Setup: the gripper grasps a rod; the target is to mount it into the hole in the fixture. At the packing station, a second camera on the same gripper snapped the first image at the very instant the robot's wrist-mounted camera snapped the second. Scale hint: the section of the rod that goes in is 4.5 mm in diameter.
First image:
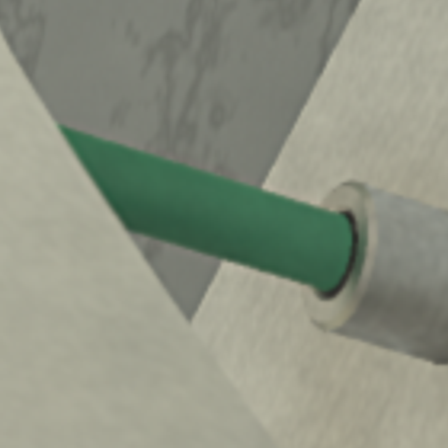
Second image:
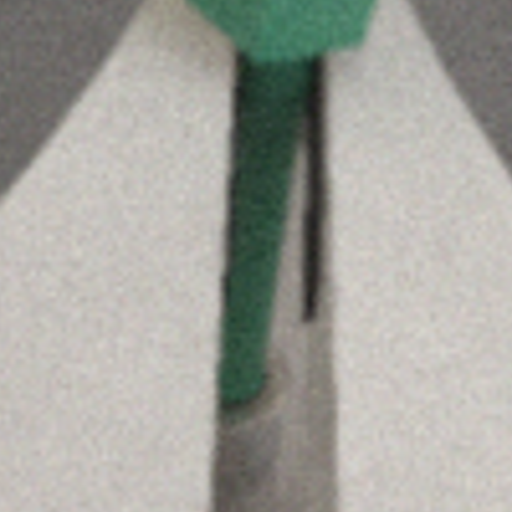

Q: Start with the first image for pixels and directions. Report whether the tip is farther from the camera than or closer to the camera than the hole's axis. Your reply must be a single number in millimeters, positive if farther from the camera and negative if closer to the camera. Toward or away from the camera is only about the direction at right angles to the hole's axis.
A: -0.1
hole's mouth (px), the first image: (333, 252)
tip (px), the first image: (331, 251)
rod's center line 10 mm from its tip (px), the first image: (188, 207)
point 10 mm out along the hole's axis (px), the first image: (189, 208)
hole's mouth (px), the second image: (232, 374)
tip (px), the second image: (234, 373)
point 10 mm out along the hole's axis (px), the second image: (245, 286)
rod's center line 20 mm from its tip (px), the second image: (259, 191)
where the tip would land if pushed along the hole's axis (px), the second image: (234, 374)
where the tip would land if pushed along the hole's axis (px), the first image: (334, 252)

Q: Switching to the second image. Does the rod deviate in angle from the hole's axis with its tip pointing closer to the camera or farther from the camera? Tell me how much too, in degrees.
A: 0°
